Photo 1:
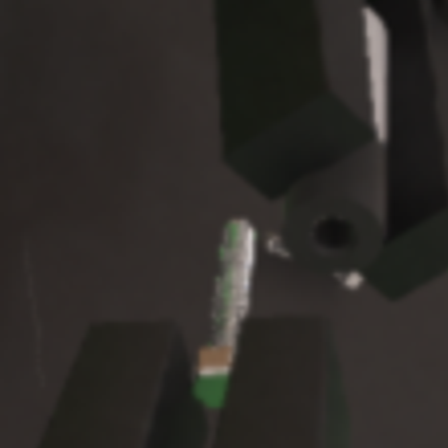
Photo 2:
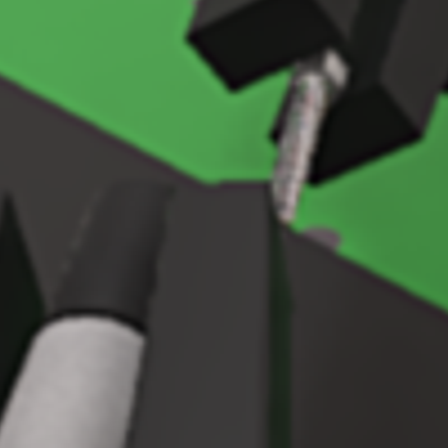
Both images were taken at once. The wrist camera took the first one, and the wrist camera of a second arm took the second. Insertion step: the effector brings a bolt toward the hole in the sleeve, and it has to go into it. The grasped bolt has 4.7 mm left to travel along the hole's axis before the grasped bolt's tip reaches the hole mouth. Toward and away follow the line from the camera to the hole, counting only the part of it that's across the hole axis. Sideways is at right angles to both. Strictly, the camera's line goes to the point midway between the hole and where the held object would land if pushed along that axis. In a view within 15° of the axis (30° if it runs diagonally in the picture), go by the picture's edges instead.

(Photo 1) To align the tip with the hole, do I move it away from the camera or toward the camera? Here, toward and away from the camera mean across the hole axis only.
away

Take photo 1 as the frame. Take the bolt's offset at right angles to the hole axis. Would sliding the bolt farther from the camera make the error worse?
No

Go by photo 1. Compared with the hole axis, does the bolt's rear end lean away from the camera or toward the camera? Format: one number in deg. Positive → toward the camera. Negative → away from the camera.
0.0

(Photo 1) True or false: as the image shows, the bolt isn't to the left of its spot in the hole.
False

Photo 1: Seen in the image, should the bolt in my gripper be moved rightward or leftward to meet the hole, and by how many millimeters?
Rightward, 9.2 mm

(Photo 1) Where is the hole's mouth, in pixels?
(332, 237)

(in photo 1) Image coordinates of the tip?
(238, 231)

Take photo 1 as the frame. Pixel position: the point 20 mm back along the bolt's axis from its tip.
(221, 374)

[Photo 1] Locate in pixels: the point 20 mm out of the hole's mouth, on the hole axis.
(325, 373)

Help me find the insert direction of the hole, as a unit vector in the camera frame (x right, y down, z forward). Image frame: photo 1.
[-0.09, -0.67, 0.74]

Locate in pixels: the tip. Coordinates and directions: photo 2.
(274, 226)

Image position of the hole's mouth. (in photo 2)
(151, 225)

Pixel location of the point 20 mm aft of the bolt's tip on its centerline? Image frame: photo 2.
(315, 80)

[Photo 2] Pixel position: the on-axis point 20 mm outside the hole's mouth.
(205, 73)

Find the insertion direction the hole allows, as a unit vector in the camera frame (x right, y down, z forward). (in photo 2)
[-0.08, 0.69, -0.72]

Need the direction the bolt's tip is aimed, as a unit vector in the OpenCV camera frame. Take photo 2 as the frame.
[-0.08, 0.69, -0.72]

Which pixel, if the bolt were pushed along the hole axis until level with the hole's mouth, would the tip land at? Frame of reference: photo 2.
(263, 265)

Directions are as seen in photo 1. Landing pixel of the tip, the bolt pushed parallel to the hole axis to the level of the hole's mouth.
(242, 201)

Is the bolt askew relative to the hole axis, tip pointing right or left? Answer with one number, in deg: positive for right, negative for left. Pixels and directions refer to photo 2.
0.0
